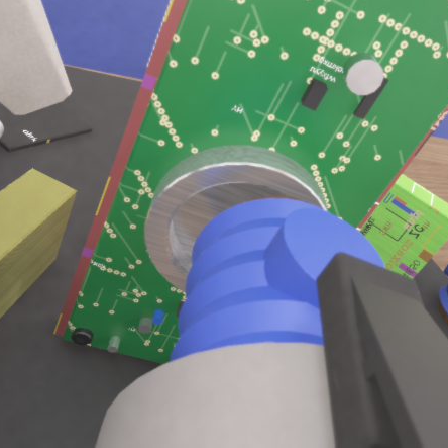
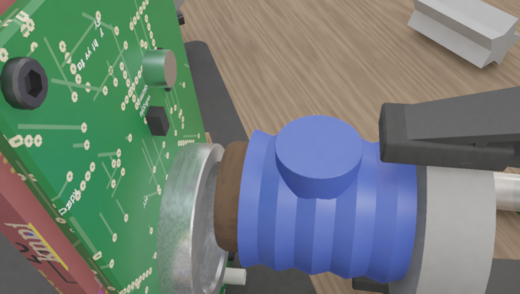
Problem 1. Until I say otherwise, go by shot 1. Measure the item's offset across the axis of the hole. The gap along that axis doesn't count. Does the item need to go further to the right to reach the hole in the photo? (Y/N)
N

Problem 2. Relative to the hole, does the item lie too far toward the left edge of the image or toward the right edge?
It lies too far toward the right edge.

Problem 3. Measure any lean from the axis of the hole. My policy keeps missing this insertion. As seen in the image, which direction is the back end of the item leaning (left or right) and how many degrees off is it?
Left, 2 degrees

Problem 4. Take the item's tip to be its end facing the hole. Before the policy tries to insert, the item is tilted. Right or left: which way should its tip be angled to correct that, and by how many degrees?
Left, 2 degrees

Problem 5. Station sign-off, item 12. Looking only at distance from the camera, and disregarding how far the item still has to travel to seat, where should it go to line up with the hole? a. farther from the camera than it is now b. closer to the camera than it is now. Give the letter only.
a

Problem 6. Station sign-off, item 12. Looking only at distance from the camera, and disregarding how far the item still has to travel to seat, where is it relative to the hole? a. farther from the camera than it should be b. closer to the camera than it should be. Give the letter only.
b

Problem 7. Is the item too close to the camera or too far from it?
Too close
